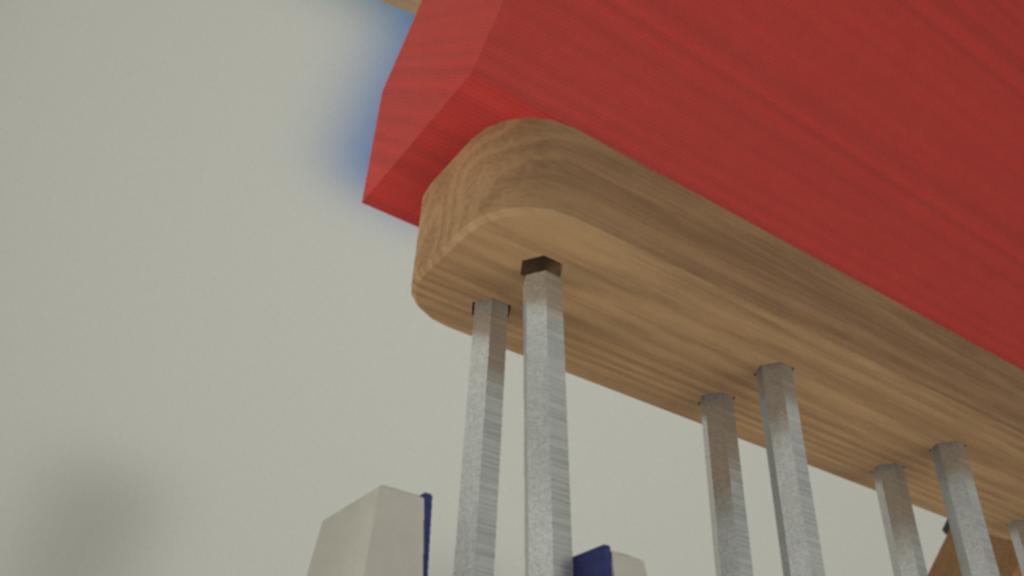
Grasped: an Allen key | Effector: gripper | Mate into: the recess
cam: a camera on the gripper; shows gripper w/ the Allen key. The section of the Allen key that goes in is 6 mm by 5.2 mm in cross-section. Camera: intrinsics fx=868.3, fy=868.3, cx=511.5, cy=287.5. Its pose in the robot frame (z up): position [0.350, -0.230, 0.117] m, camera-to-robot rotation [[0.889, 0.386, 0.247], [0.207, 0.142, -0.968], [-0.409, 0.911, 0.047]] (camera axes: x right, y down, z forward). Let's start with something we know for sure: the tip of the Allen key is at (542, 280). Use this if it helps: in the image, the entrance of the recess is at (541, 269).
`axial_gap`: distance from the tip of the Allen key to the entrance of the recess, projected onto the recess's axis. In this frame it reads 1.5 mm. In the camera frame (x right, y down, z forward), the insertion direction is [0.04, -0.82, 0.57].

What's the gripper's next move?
Swing the Allen key's back end 2 degrees left, pivoting on its leading end. Turn it 4 degrees counterclockwise, as seen from its back end. Move the Allen key 1 mm towards the camera. Then push it straight in.

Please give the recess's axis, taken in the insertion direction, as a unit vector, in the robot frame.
[-0.14, -0.66, -0.74]

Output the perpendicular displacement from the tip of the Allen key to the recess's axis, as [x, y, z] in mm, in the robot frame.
[-0.5, 0.5, -0.4]

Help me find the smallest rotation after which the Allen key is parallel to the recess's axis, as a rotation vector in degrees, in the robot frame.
[2, -1, 1]

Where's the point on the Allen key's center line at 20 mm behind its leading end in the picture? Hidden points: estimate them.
(544, 402)

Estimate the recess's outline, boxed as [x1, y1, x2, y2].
[520, 255, 562, 282]

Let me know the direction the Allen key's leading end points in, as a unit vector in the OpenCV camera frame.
[0.00, -0.81, 0.59]

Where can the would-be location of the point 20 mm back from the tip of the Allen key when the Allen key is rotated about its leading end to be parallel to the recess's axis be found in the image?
(538, 403)

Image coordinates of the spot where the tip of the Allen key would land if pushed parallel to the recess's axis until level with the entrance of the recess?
(542, 272)

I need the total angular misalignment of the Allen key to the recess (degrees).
2
